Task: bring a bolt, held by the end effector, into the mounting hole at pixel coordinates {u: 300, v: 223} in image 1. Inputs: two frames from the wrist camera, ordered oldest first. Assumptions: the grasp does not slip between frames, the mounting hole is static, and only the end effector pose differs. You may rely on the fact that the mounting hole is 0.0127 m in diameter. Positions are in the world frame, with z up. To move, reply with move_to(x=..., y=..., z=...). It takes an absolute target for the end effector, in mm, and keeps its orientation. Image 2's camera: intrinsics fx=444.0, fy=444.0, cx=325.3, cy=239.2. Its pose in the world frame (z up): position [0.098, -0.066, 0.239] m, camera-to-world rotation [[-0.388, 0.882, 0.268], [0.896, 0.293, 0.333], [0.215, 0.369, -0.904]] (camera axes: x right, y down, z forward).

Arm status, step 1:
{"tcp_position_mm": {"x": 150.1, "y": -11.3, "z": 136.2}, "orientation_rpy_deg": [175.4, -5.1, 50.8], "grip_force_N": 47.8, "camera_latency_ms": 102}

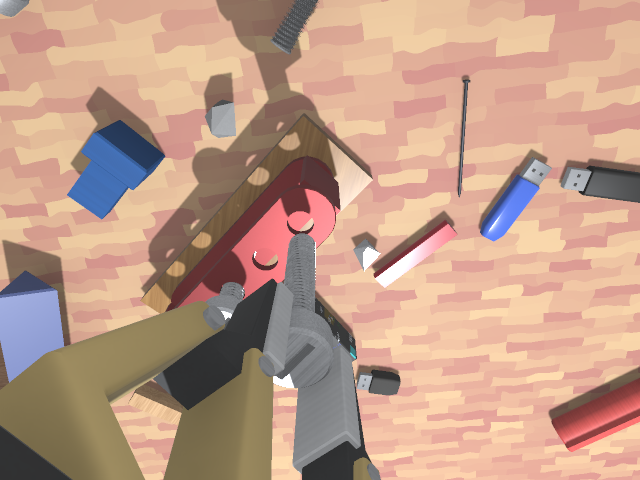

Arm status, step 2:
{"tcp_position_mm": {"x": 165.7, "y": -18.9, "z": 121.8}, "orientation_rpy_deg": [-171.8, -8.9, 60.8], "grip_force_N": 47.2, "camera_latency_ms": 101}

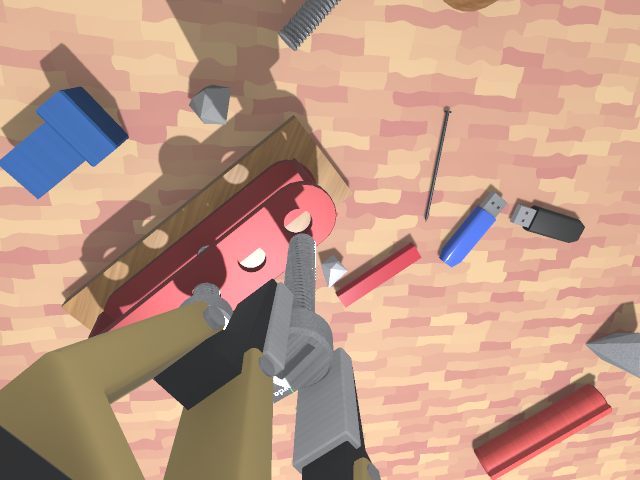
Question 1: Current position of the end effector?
{"x": 165.7, "y": -18.9, "z": 121.8}
